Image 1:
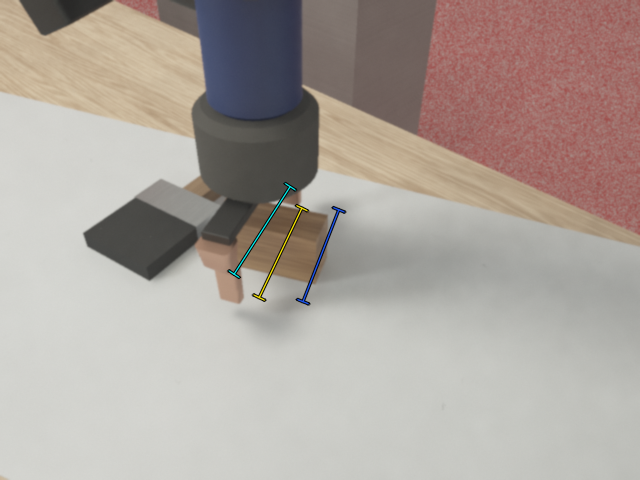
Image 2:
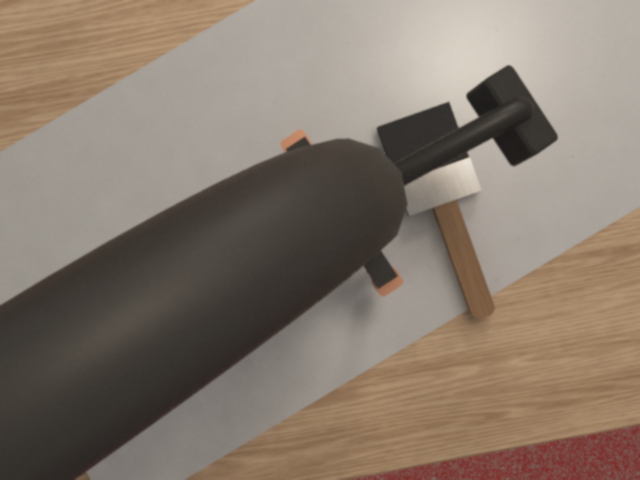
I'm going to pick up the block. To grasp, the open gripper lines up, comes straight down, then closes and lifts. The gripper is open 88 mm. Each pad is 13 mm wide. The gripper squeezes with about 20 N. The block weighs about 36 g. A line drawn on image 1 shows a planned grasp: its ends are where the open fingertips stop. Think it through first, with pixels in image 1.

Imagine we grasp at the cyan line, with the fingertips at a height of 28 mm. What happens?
Open fingertips: (234, 274) and (290, 186)
Way in: clear.
The fingers overlap it by 8 mm from their tips.
Width at the pads: 25 mm
Once gripped, the pads press on it head-on.
Weight: about 36 g
Center of mass: (271, 239), 4 mm horizontally from the middle of where it's gripped
The pads can hold that.
Answer: It's held firmly, and lifts cleanly.
